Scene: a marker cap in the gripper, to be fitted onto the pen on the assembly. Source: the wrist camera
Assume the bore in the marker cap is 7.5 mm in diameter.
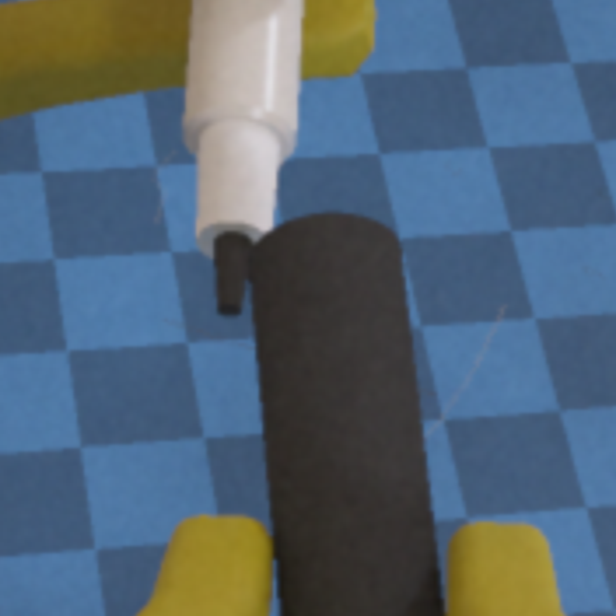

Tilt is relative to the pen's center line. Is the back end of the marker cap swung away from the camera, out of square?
Yes

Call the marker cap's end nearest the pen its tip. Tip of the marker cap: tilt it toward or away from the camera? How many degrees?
Away, 1.6°

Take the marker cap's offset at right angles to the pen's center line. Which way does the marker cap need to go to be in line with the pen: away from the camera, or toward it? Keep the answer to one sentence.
It needs to go away from the camera.

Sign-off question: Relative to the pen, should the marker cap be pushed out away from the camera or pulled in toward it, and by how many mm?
Out away from the camera, 16 mm

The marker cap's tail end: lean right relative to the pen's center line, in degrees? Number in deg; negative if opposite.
7.0

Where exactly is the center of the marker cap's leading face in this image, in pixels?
x=324, y=252

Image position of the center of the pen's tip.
x=229, y=310

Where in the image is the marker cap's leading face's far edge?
x=320, y=293

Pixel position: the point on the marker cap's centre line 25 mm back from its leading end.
x=358, y=577

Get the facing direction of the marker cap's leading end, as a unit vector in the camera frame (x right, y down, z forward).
[-0.10, -0.90, 0.43]

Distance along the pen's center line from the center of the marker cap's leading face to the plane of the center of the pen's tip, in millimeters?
5 mm

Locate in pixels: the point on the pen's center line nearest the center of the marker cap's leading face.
x=226, y=366

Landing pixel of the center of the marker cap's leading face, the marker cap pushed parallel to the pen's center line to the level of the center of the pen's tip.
x=326, y=193

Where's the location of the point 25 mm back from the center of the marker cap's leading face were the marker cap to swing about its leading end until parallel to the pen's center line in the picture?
x=311, y=573
